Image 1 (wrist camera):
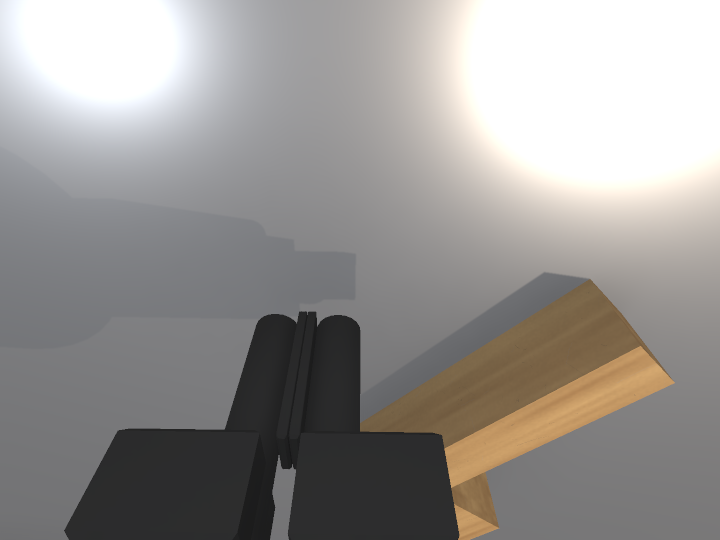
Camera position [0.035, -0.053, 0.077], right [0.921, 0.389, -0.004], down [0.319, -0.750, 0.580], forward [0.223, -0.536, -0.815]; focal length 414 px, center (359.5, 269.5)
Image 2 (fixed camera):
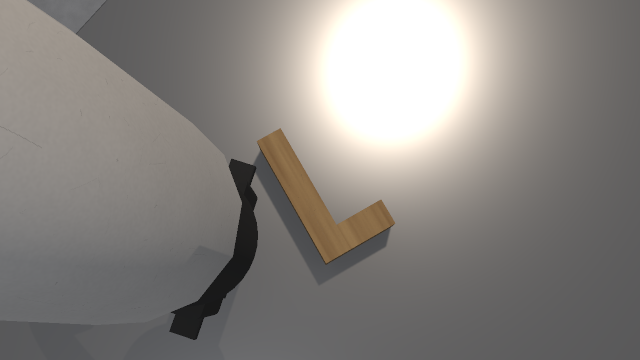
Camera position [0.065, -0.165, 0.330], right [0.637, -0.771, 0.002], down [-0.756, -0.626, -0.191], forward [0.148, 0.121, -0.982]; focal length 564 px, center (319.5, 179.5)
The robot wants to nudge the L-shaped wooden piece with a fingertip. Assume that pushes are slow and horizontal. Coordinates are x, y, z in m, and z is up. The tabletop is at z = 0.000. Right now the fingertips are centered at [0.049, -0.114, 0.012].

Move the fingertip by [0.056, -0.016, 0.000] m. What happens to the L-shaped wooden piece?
It slides, and turns clockwise by about 30° (seen from above).
